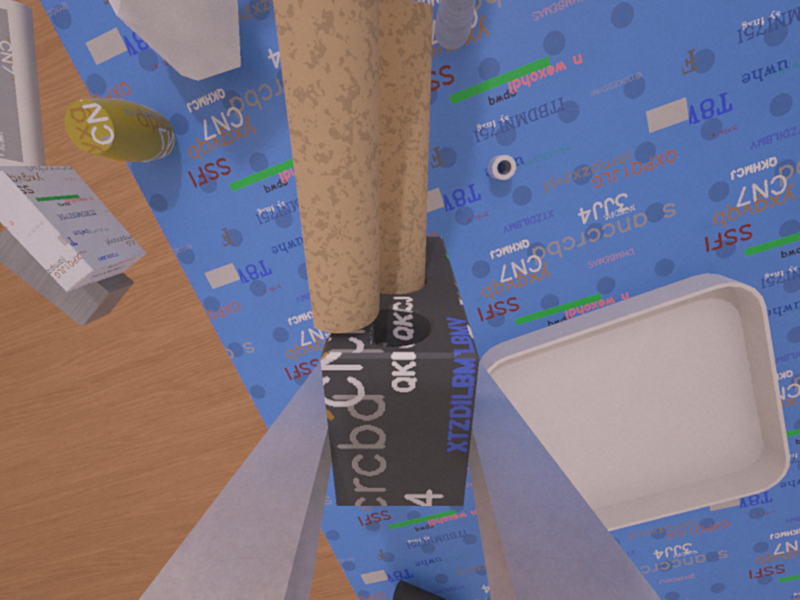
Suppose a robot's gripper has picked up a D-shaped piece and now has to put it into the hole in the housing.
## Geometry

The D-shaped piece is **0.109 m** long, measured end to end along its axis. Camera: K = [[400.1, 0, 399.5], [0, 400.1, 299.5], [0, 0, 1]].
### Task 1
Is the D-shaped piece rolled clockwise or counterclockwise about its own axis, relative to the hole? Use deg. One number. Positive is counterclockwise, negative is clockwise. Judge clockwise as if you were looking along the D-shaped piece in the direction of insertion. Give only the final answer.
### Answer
0

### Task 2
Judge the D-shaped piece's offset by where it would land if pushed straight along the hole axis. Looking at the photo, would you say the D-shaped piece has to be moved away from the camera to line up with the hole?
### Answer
No

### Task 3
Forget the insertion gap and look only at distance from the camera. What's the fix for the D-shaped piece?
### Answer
Move it toward the camera.

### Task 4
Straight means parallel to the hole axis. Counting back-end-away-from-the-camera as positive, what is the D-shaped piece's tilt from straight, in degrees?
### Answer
-9 degrees

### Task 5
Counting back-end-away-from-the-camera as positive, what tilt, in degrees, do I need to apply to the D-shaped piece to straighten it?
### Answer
9 degrees

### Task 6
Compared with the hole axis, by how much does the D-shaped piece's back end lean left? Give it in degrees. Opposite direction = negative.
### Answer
-1

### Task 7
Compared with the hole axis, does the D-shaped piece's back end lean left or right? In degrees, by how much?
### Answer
Right, 1°
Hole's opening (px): (393, 324)
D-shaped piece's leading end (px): (341, 308)
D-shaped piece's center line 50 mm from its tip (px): (328, 123)
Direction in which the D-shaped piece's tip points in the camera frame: [-0.03, 0.81, 0.58]
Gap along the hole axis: 5.3 mm
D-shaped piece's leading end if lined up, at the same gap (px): (393, 308)
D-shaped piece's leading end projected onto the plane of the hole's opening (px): (342, 323)
